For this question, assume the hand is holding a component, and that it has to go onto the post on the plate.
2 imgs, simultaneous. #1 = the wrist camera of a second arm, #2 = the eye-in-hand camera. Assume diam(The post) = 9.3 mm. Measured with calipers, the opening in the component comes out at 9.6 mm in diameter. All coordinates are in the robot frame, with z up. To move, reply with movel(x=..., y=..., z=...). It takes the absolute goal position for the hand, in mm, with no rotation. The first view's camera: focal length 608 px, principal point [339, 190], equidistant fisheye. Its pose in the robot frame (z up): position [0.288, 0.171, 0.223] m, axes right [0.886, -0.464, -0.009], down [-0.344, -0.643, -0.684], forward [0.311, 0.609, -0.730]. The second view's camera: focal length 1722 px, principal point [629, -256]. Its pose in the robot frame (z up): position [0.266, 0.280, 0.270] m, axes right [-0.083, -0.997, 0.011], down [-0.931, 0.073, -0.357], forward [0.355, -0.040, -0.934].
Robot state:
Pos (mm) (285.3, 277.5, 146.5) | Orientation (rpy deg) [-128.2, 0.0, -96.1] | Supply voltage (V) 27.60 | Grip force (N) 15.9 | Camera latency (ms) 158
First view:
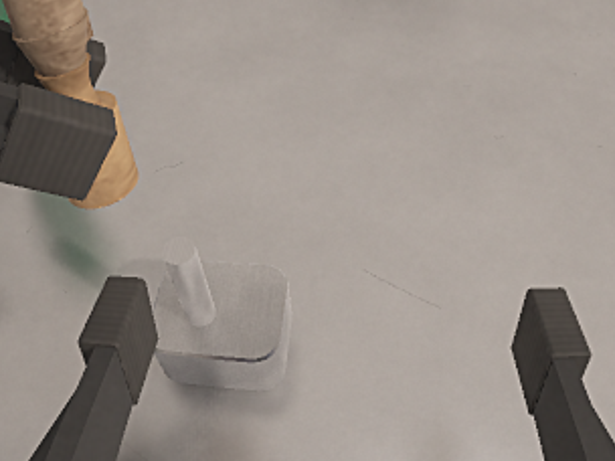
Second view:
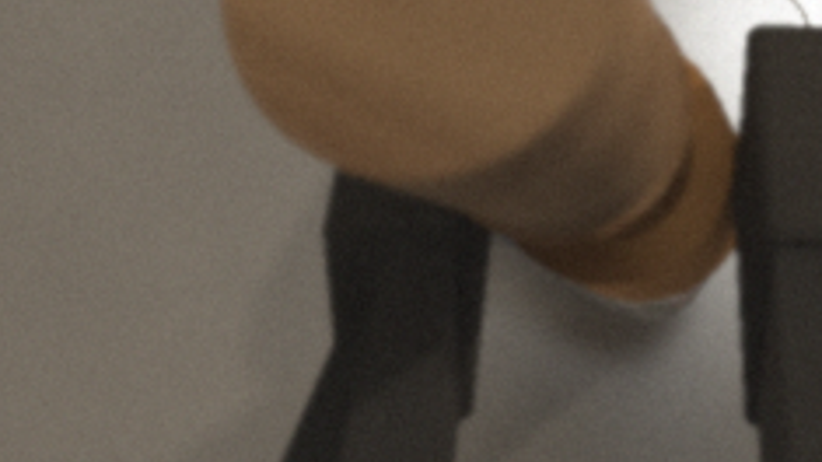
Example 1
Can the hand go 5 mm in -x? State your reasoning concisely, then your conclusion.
Now at (285.3, 277.5, 146.5)
Move by (-5.0, 0.0, 0.0)
x: 285.3 - 5.0 = 280.3
y: 277.5 + 0.0 = 277.5
z: 146.5 + 0.0 = 146.5
So: movel(x=280.3, y=277.5, z=146.5)
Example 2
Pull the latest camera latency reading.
158 ms
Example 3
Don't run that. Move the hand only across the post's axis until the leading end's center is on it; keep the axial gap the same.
movel(x=297.1, y=276.8, z=146.5)
